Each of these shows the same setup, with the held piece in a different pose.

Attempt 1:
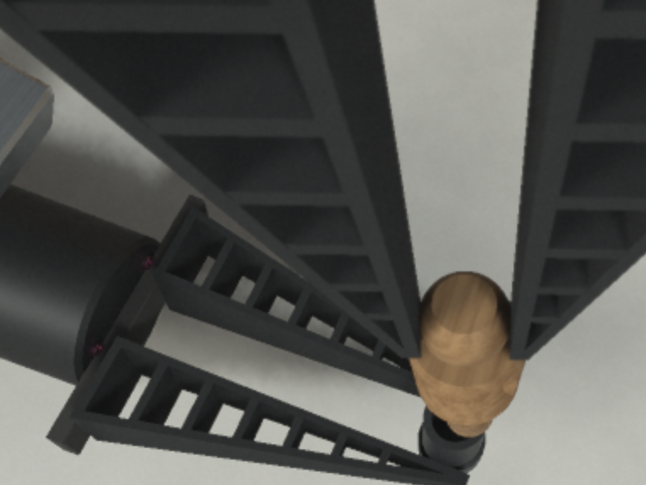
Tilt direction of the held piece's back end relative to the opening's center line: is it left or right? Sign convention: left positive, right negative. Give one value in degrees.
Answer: 4

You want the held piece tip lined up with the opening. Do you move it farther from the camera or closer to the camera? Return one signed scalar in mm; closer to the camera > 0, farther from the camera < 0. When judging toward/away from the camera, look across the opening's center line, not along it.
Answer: -1.3

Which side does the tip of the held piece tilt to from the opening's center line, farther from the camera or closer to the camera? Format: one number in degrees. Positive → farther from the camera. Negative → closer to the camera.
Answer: 4

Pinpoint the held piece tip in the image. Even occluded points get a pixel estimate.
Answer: (469, 413)

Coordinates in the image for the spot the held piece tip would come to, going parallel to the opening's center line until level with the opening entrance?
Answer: (467, 425)

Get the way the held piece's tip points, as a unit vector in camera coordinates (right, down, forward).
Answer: [0.00, 0.34, 0.94]

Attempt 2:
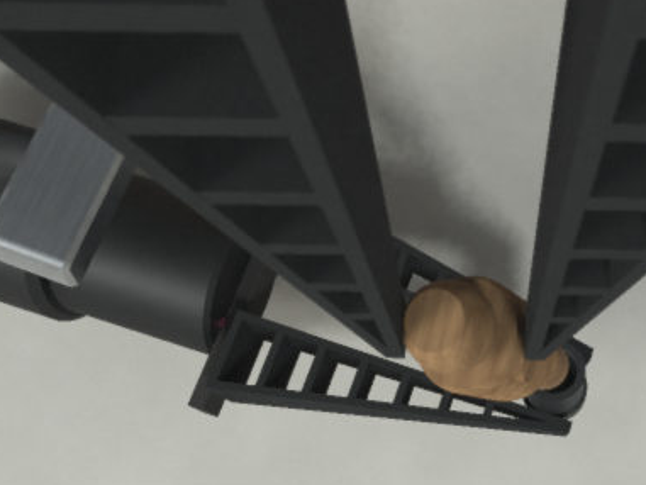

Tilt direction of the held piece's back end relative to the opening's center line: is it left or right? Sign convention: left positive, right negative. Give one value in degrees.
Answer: 14

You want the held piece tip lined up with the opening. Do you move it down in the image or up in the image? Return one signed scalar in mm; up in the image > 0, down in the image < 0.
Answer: 3.2

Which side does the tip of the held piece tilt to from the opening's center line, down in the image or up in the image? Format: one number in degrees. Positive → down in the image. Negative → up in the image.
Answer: -8

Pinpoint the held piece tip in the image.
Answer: (545, 365)

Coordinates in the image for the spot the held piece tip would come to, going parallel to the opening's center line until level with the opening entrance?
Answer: (546, 379)

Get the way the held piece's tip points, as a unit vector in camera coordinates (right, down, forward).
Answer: [0.34, 0.13, 0.93]

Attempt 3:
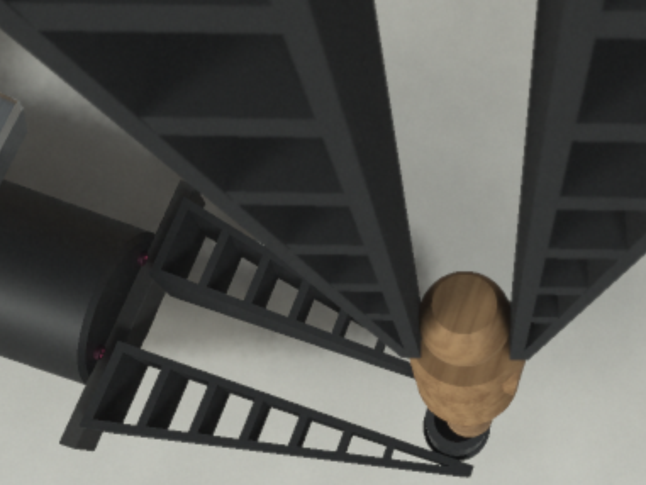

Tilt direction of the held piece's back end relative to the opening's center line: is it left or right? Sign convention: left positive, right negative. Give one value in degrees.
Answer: 2

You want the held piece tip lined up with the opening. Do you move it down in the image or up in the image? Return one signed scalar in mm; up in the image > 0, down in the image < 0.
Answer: 0.2

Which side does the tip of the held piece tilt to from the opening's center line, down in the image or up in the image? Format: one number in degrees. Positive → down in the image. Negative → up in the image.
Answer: 7

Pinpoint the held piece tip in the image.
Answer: (469, 413)

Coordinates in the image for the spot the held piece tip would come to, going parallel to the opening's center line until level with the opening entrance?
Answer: (468, 418)

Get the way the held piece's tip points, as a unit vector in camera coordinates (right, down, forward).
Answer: [0.00, 0.34, 0.94]
